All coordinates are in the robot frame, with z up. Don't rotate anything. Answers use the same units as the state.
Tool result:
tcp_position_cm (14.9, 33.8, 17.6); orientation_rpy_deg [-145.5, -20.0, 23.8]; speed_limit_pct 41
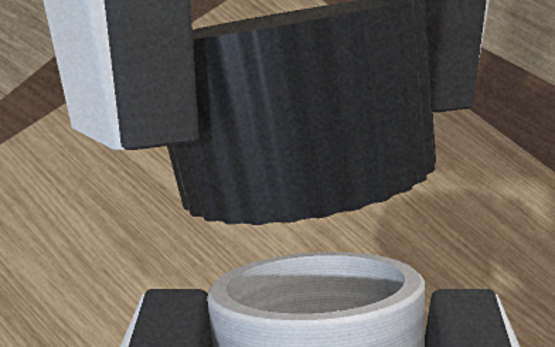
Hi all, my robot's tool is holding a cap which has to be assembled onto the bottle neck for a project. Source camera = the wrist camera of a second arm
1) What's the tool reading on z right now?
17.6

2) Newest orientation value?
[-145.5, -20.0, 23.8]

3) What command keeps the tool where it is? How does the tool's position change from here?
(0.0, 0.0, 0.0)
